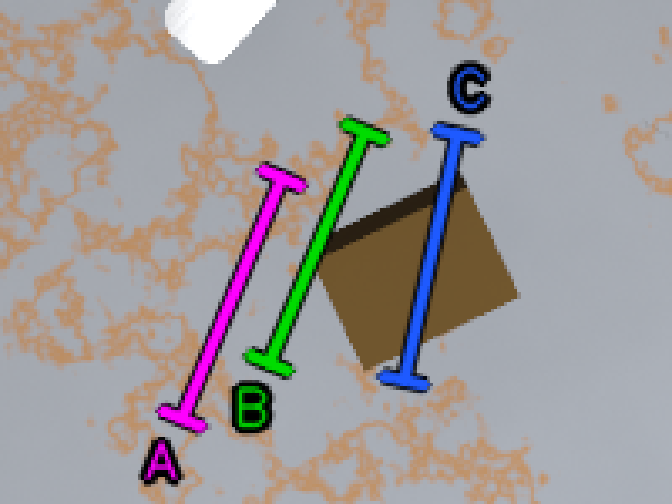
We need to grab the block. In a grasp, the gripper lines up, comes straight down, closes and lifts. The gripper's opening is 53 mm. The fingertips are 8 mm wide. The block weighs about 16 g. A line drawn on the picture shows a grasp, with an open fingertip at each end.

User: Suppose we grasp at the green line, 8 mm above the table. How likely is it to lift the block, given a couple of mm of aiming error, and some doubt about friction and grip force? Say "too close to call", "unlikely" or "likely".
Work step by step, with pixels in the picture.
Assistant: Open fingertips: (269, 363) and (365, 132)
Way in: clear.
The fingers overlap it by 13 mm from their tips.
They meet a corner or a slope.
That's too steep for friction to hold.
Answer: unlikely
